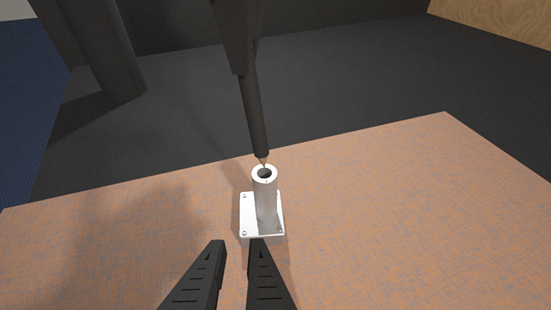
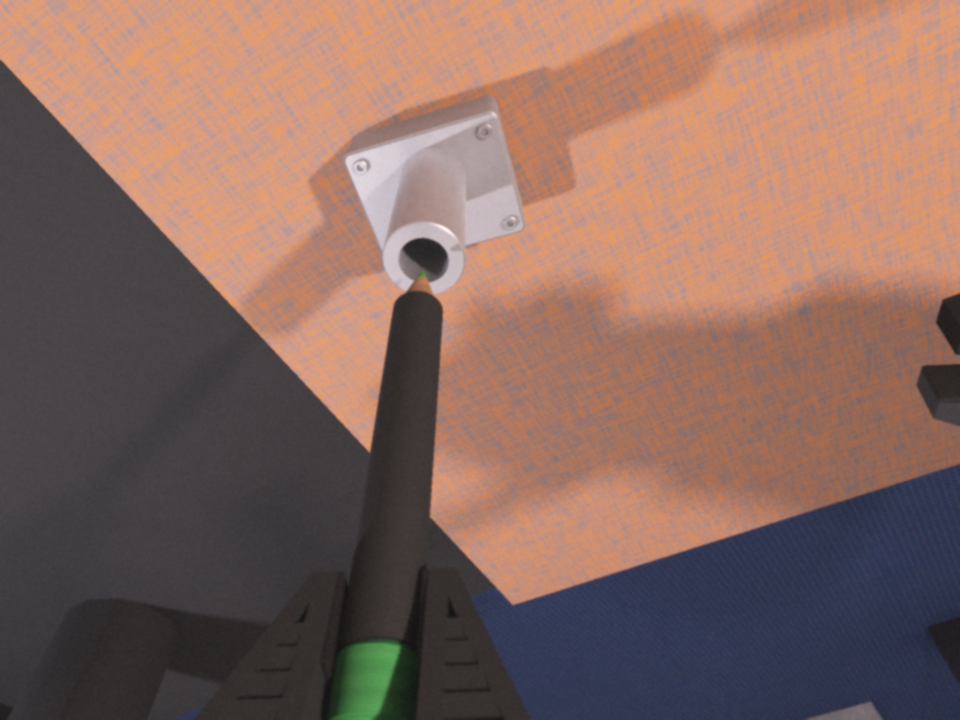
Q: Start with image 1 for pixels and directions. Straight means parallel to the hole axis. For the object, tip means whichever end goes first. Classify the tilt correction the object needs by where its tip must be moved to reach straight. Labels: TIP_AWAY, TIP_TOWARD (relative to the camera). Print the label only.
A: TIP_AWAY
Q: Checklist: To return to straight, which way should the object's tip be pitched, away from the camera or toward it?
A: The tip should be pitched 2° away from the camera.
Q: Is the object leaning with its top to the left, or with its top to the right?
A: Top to the left
